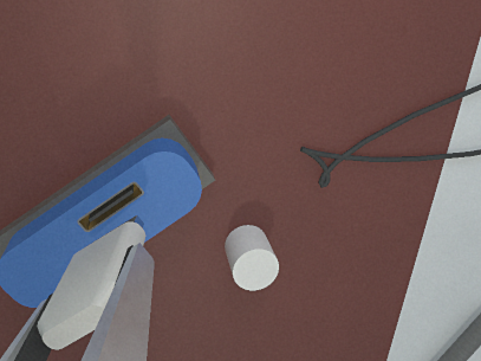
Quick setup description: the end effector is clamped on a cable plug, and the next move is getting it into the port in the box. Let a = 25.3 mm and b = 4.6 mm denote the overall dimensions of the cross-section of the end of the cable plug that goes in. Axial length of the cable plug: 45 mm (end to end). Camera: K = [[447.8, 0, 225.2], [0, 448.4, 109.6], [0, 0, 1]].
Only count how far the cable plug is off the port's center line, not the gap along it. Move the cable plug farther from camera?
No
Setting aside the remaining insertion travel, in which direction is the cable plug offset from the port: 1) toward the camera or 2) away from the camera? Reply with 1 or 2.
2
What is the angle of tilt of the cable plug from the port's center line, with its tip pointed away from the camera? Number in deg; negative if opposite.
-4
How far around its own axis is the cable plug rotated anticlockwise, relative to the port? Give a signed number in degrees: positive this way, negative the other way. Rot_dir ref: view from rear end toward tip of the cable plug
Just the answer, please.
1
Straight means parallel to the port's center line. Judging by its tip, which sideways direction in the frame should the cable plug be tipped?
Left
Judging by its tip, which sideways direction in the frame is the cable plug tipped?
Right
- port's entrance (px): [110, 207]
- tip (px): [113, 235]
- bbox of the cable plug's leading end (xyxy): [83, 214, 144, 256]
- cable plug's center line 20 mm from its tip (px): [99, 270]
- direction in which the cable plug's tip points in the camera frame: [0.00, -0.30, 0.95]
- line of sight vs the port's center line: 27°
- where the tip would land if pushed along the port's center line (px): [115, 224]
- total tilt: 10°
